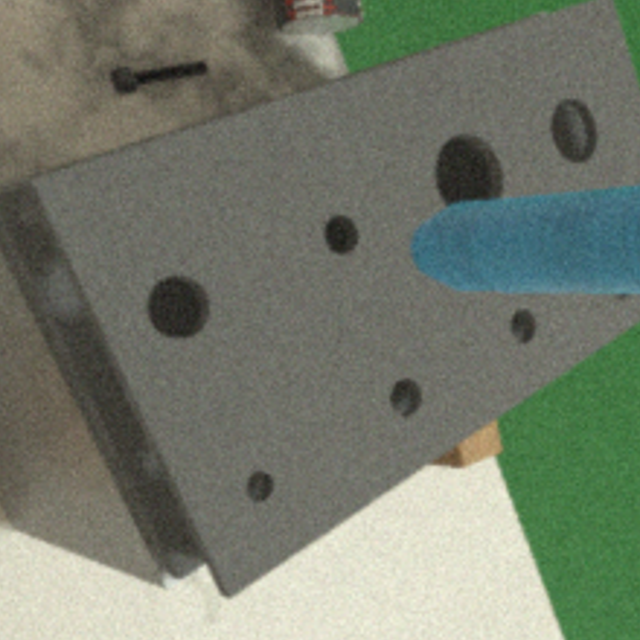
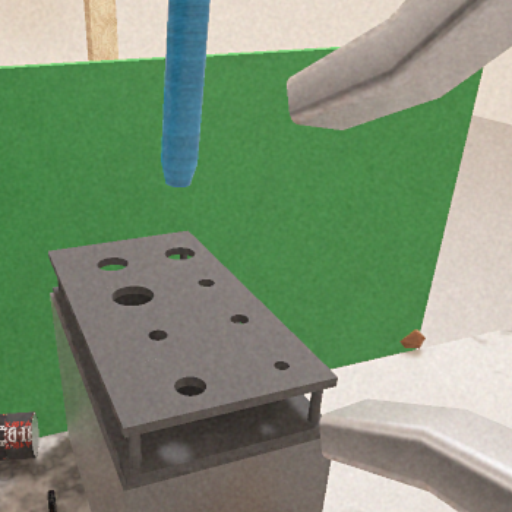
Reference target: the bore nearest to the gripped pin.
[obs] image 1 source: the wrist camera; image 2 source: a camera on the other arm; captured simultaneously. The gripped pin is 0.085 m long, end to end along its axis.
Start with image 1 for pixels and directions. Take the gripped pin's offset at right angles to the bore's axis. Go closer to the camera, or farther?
Closer.
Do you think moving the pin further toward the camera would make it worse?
No
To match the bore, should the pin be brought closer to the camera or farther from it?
Closer
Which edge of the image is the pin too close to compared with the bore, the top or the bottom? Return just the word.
top
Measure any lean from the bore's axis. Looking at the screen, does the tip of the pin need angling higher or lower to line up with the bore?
Lower
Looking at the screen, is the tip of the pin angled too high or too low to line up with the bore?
Too high
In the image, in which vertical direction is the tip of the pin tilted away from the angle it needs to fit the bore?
Up
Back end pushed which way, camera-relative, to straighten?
Away from the camera.
